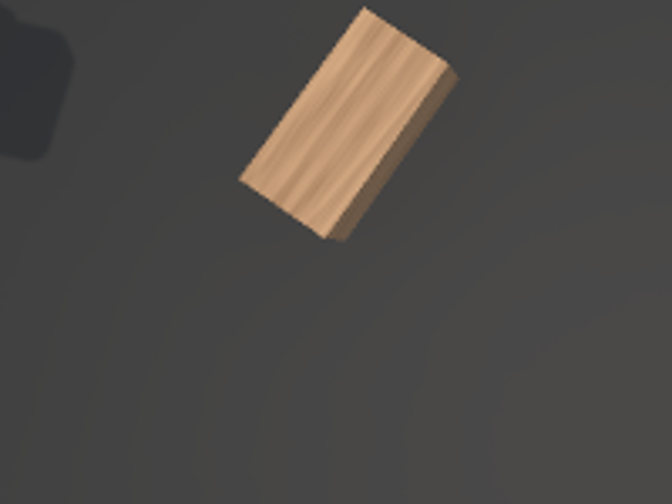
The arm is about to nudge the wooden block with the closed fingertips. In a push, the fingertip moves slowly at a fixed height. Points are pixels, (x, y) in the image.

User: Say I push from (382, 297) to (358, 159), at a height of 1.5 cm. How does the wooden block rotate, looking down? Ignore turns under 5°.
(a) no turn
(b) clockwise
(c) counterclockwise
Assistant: b
